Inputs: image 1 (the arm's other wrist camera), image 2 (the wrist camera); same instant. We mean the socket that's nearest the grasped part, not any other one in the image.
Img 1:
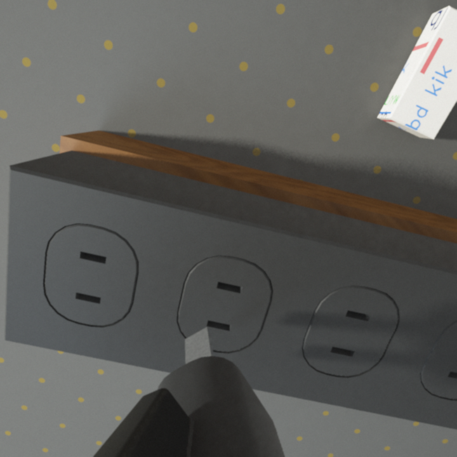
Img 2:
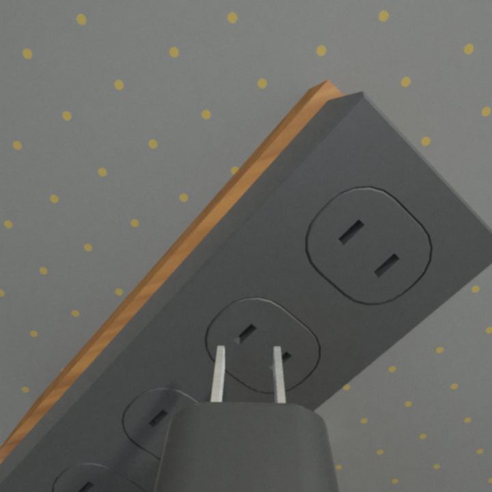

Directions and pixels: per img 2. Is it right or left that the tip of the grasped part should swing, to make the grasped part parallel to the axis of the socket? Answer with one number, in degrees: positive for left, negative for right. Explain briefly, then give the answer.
Tip at (248, 355)
20 mm back along its center line: (247, 436)
If it were straight, that would be at (249, 423)
The difference has a component of 2.8 px left
At about 5.55 px/mm, that's 2.8 / 5.55 = 0.5 mm
Its rear end leans asin(0.5 / 20) = 1° that way, so its tip points right
Final answer: 1
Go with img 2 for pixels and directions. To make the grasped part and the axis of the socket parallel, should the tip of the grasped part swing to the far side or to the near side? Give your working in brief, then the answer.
If it were straight, the grasped part would be seen about 36° from end-on
It's seen about 45° from end-on
Its rear end leans 45 - 36 = 9° to the far side, so its tip points to the near side
Final answer: Far side
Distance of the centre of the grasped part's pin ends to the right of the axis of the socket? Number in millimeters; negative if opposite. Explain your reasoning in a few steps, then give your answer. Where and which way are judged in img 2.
Tip at (248, 355), socket at (263, 348)
Gap along the axis ≈ 11.4 mm
Pushed straight in, it lands at (248, 328)
Its miss has a component of 13.5 px left
Scale that way ≈ 3.8 px/mm
Offset = 13.5 / 3.8 = 3.6 mm
Final answer: -3.6
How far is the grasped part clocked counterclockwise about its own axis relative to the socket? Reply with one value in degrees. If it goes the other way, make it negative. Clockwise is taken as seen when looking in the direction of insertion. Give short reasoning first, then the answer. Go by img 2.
Across its tip, its midline runs from (218, 354) to (279, 355)
Matched to the socket, that would run from (225, 339) to (271, 370)
So it's rolled about 42° counterclockwise
Final answer: 42
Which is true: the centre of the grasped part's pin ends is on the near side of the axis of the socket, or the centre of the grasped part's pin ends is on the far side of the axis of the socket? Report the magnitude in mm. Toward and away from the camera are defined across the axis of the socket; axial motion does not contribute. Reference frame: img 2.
Near side, 6.2 mm
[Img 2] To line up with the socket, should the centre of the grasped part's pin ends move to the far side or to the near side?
Far side
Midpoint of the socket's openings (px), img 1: (224, 307)
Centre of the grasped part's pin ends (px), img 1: (209, 352)
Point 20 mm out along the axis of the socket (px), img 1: (222, 355)
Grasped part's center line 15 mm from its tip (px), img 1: (215, 396)
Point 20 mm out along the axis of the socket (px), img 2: (267, 403)
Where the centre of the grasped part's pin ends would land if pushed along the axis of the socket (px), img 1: (211, 325)
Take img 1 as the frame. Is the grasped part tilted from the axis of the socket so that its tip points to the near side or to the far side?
Far side
